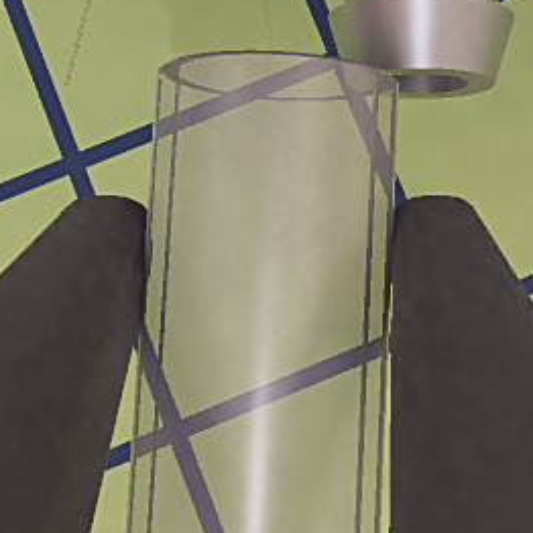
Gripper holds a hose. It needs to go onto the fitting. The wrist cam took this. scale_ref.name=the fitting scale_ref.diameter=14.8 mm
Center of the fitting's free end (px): (421, 83)
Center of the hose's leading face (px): (278, 77)
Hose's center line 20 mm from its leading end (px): (263, 343)
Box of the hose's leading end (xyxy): [157, 49, 397, 101]
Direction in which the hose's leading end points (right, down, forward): [0.04, -0.97, 0.23]
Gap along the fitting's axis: 0.8 mm
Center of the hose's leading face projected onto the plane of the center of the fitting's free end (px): (278, 66)
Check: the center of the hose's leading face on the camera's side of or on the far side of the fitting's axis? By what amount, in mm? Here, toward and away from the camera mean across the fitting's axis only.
5.9 mm to the camera's side
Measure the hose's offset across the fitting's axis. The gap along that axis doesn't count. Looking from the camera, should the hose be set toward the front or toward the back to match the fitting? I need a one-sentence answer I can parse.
It should be set toward the back.
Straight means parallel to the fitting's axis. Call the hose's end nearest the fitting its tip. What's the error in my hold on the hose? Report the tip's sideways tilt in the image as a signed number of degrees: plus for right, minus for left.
2°
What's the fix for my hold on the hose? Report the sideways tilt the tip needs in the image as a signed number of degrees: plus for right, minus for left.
-2°
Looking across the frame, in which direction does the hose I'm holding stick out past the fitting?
To the left.
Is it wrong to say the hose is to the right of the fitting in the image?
Yes
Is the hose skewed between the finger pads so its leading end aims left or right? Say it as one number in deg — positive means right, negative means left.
2
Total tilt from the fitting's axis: 2 deg
